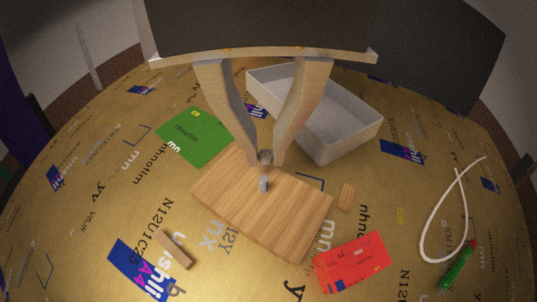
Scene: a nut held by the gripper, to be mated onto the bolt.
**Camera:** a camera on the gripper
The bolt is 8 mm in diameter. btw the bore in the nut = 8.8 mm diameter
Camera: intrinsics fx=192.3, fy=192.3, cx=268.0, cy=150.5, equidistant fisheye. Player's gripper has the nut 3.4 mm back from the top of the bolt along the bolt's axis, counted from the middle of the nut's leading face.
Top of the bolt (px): [263, 178]
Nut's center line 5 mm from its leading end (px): [265, 155]
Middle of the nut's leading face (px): [265, 159]
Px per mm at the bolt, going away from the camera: 1.0
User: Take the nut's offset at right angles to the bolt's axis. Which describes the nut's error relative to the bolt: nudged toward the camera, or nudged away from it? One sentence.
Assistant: It's nudged away from the camera.
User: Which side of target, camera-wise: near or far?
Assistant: Far.
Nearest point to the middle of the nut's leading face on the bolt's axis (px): [263, 176]
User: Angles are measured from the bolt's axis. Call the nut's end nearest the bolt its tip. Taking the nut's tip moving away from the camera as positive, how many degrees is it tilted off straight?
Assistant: -10°
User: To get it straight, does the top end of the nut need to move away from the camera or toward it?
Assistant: Toward
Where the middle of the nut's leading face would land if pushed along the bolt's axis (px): [265, 162]
